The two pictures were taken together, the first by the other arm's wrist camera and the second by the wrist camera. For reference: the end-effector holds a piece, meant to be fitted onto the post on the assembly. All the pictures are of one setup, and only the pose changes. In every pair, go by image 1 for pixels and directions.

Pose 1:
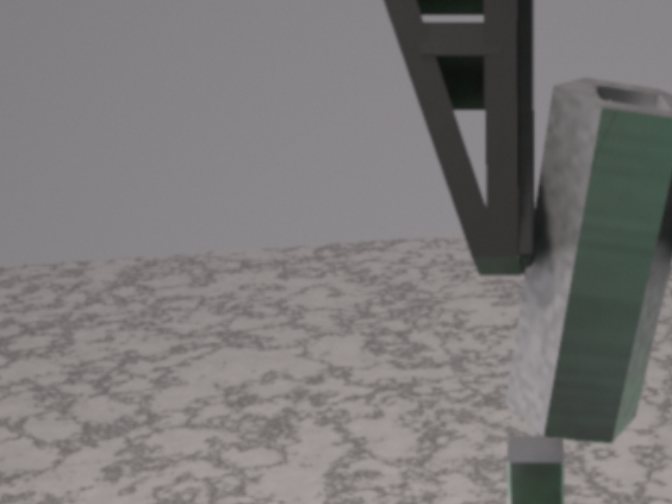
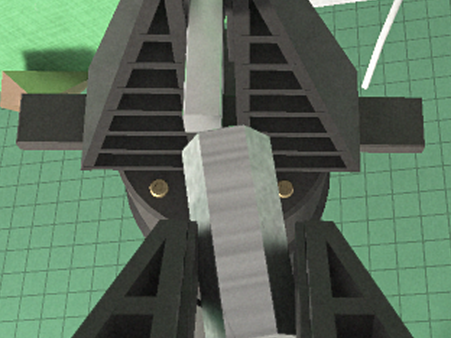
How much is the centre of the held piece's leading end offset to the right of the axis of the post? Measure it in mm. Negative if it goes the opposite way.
+4
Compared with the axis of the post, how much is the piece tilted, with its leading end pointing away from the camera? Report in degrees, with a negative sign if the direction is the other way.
+3
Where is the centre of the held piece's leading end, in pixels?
(571, 412)

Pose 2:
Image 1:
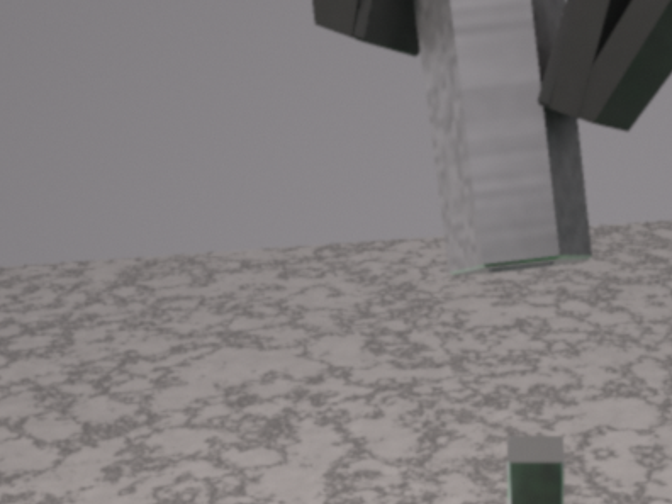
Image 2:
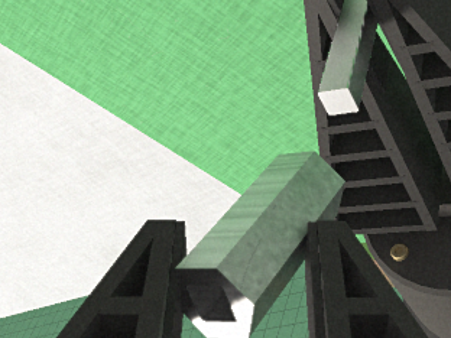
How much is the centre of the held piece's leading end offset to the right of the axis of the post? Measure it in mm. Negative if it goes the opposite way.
-1
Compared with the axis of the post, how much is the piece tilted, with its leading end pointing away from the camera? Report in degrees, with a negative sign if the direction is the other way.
-20
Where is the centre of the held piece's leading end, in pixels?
(521, 267)

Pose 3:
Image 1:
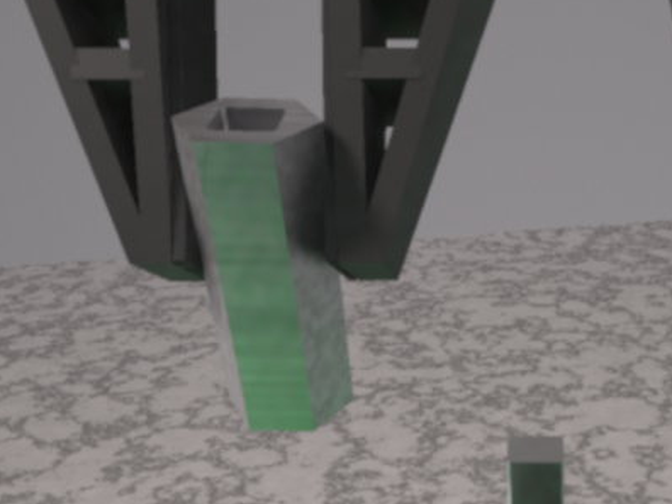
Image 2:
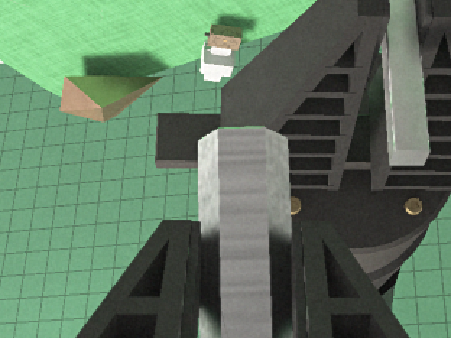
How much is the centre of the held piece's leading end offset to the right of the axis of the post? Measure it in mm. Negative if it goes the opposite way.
-28
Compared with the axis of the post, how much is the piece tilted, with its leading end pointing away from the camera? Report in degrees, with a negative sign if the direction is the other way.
+10
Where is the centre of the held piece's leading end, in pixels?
(292, 401)

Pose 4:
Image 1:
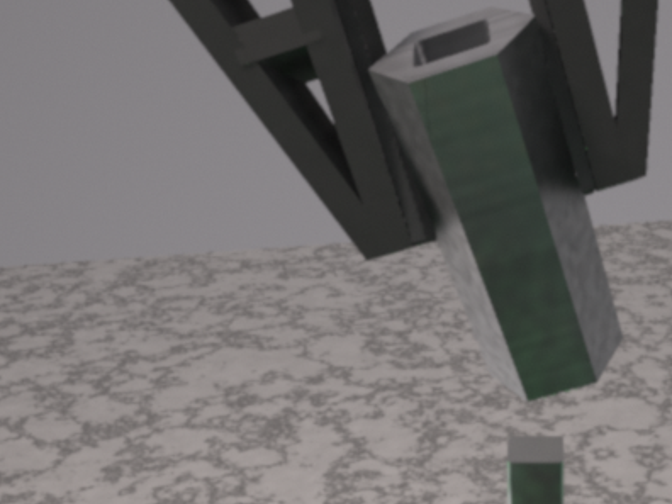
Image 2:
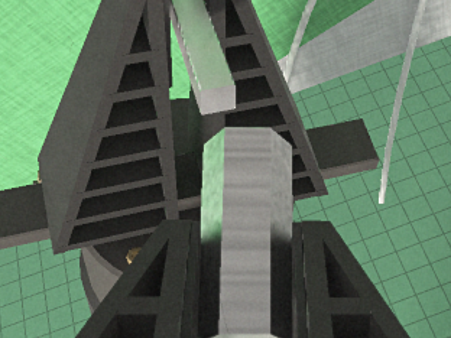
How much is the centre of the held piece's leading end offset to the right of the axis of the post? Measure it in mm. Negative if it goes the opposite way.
+2
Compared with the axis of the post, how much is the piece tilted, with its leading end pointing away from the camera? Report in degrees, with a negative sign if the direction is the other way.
+13
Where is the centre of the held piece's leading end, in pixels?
(557, 359)
